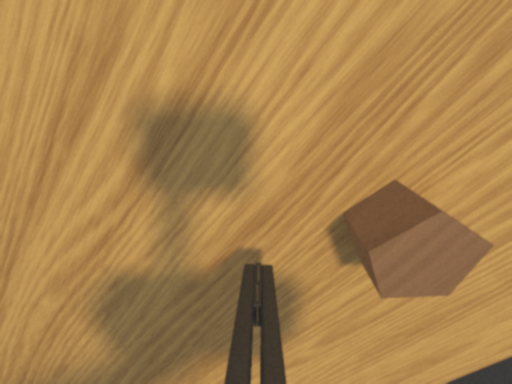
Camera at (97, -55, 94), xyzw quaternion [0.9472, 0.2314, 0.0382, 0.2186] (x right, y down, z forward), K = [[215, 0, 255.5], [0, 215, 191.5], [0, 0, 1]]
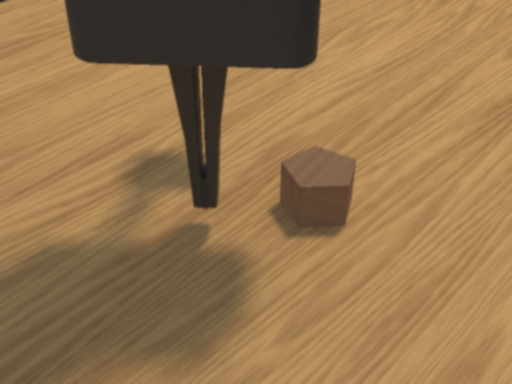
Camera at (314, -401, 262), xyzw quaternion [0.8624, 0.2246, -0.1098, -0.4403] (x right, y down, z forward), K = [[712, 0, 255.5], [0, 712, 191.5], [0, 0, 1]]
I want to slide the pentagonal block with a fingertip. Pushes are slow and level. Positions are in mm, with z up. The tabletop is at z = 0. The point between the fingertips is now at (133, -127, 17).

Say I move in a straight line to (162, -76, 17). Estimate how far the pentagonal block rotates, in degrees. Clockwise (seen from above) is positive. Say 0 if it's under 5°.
28
